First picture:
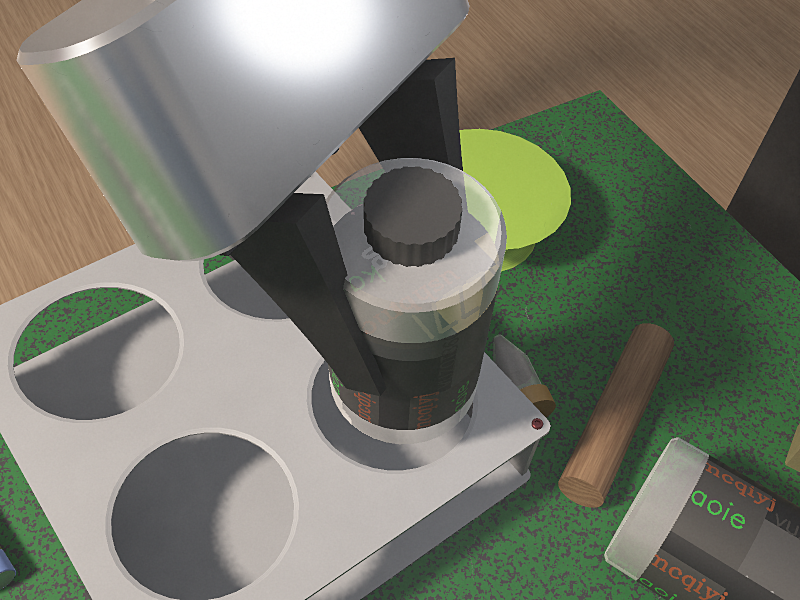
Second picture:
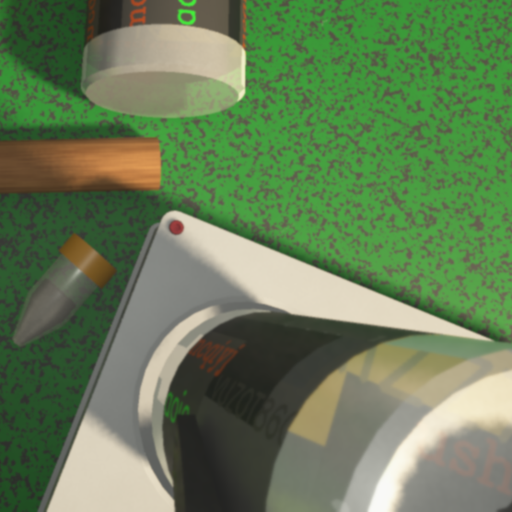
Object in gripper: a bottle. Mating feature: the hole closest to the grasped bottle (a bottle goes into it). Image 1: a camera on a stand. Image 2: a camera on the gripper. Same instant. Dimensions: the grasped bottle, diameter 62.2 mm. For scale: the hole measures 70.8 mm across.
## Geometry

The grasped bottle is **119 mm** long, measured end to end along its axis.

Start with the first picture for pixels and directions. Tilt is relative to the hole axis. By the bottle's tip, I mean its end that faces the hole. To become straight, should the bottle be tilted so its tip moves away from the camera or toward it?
It should be tilted so its tip moves toward the camera.
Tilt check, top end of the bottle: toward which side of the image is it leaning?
Left
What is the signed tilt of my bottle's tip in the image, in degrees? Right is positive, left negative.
2°
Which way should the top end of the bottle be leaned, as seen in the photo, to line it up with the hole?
Right
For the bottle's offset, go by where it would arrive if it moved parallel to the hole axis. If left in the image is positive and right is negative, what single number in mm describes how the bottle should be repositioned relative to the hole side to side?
+3.5 mm
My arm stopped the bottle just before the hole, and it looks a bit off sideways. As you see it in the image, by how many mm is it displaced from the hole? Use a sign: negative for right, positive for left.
-3.5 mm
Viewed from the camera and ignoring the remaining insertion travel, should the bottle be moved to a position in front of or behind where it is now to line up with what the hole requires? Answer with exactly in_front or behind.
in_front
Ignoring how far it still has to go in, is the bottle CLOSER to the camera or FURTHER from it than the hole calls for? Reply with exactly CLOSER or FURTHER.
FURTHER
